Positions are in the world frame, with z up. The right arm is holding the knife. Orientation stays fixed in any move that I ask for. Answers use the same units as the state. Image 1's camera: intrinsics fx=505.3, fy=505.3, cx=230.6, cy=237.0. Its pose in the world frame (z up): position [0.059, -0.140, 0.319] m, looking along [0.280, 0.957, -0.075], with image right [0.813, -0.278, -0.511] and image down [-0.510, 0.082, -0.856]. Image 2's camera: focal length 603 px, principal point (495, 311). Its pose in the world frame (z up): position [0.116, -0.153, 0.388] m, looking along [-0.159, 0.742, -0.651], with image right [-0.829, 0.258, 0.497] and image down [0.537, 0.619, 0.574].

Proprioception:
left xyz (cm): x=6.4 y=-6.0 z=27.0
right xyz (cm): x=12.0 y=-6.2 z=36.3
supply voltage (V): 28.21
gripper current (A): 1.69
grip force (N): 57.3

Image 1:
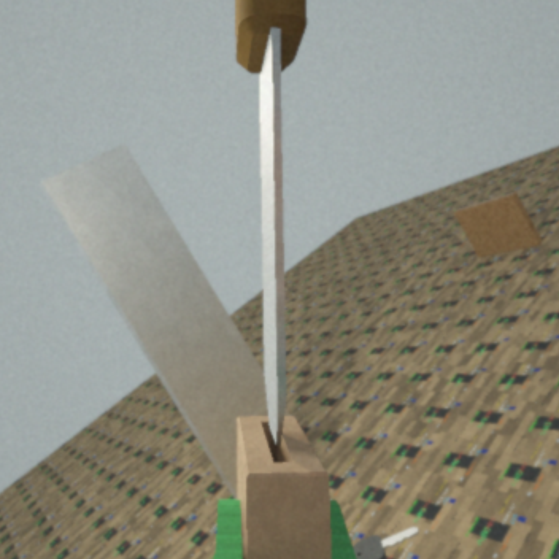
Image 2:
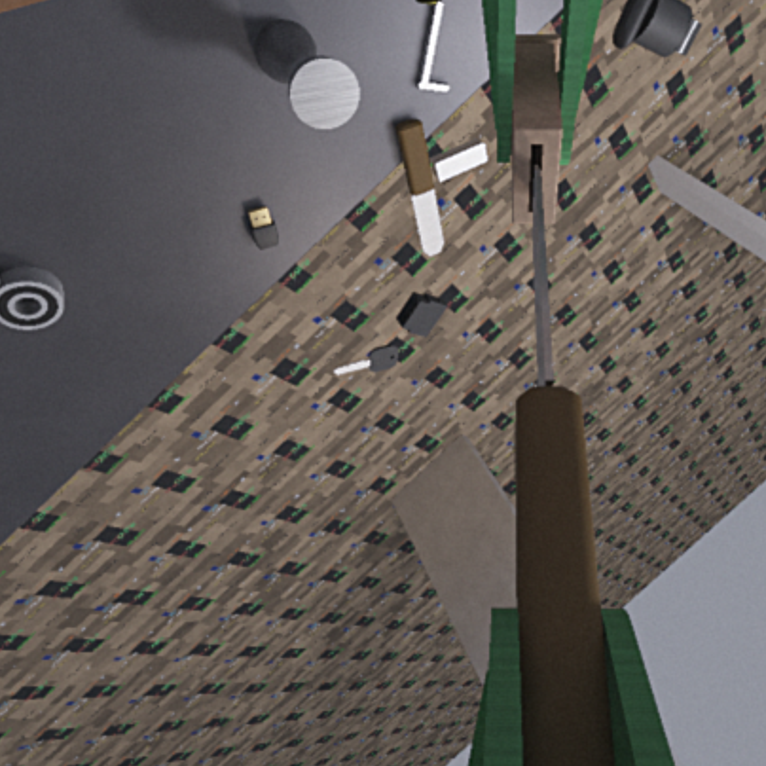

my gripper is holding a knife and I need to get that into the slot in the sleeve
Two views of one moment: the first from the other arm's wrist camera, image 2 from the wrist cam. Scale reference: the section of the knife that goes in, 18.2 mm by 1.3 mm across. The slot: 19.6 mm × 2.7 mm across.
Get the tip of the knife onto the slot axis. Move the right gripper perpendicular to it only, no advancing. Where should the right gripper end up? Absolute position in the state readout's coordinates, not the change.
x=12.0 y=-6.2 z=36.3
